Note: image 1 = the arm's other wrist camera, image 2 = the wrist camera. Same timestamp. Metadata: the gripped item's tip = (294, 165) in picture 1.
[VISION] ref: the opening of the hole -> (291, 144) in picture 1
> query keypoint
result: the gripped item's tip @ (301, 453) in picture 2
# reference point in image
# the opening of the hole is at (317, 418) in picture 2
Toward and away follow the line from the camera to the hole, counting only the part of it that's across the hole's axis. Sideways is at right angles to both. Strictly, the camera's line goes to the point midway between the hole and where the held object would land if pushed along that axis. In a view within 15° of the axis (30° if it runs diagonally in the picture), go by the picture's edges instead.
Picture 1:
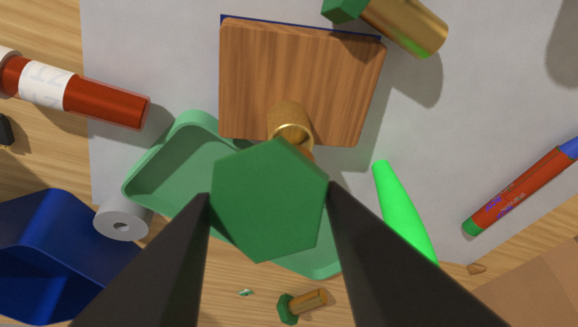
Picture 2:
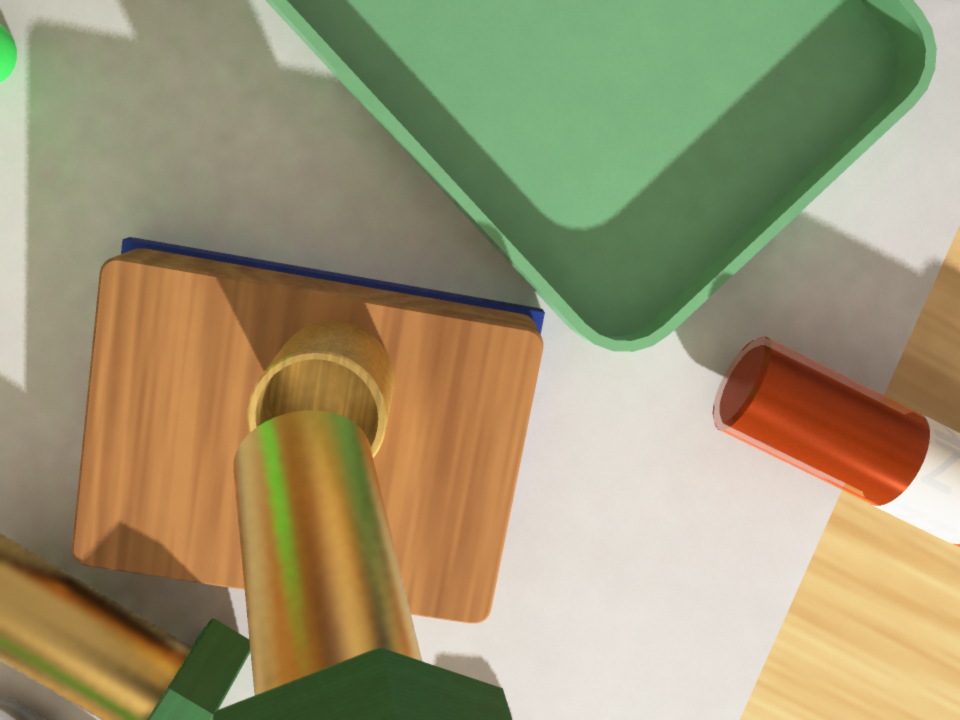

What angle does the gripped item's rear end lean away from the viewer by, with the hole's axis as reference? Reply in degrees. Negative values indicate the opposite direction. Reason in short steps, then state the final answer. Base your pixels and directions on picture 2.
Tip at (301, 453)
30 mm back along its center line: (325, 596)
If it were straight, that would be at (271, 520)
The difference has a component of 62.4 px away from the viewer
At about 6.62 px/mm, that's 62.4 / 6.62 = 9.4 mm
Its rear end leans asin(9.4 / 30) = 18° that way, so its tip points toward the viewer
So: +18
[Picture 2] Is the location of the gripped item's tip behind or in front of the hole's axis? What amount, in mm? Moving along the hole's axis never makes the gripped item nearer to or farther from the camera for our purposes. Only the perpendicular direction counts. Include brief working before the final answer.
Picture 2: tip at (301, 453), hole at (317, 418)
Picture 1: tip at (294, 165), hole at (291, 144)
Let g be the gap along the axis, d the offset away from picture 2's camera, and s the offset to the right in picture 2
s ≈ 0.0 mm
In picture 2 it looks 6.2 mm out along the axis: 0.3 g + 0.95 d = 6.2
In picture 1 it looks 11.1 mm out along the axis: 0.55 g - 0.72 d - 0.42 s = 11.1
Solving: g = 20.3 mm, d = 0.1 mm
So: behind, 0.1 mm
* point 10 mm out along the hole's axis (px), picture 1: (292, 154)
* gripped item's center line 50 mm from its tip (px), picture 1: (274, 191)
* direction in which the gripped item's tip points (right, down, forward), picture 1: [0.16, -0.18, 0.97]
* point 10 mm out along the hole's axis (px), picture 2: (310, 434)
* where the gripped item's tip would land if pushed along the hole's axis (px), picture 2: (316, 419)
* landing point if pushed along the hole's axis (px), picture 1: (291, 144)
